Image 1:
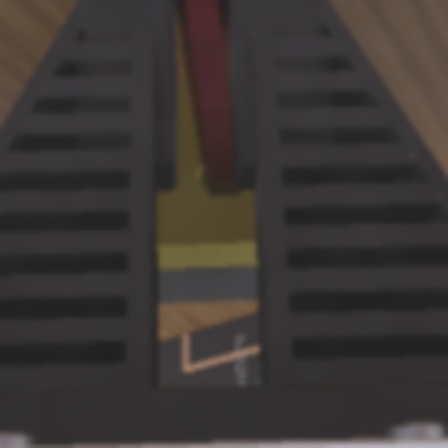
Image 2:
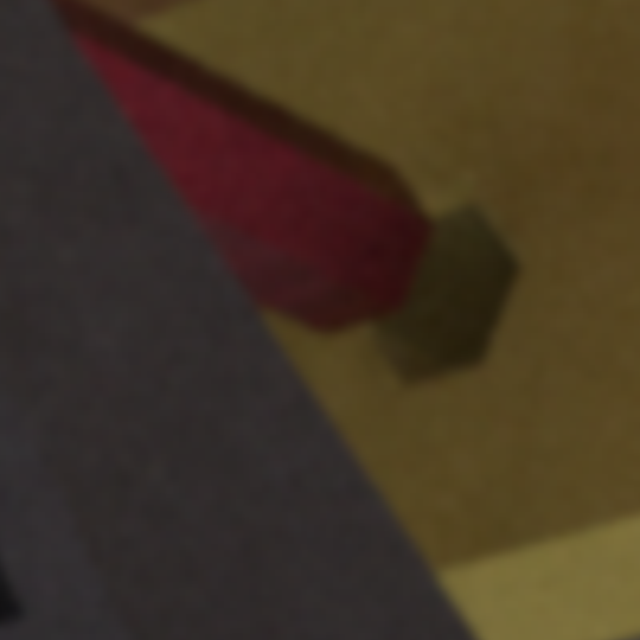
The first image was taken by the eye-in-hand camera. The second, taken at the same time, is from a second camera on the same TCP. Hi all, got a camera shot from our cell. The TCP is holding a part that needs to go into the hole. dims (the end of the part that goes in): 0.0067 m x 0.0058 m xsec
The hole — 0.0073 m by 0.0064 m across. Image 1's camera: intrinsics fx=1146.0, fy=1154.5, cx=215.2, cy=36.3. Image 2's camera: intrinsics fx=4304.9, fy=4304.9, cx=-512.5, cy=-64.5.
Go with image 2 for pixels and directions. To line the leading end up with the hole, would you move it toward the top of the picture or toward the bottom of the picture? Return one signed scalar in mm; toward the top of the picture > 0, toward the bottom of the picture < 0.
-0.1
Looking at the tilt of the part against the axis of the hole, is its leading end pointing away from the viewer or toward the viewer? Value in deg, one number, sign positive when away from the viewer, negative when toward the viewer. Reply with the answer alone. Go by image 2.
0.0
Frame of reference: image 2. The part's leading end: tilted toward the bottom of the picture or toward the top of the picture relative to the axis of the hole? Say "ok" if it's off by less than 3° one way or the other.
ok
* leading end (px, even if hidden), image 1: (224, 162)
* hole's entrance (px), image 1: (224, 173)
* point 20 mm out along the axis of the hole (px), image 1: (216, 110)
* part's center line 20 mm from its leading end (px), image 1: (215, 97)
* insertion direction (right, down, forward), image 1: [0.06, 0.52, 0.85]
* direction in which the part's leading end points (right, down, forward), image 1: [0.06, 0.52, 0.85]
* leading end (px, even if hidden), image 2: (367, 255)
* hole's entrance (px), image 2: (427, 287)
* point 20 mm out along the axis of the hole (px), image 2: (58, 98)
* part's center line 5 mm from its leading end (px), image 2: (278, 208)
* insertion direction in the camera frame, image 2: [0.75, 0.37, 0.56]
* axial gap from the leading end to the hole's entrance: 3.6 mm
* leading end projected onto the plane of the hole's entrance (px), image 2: (430, 287)
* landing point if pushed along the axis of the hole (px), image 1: (225, 173)
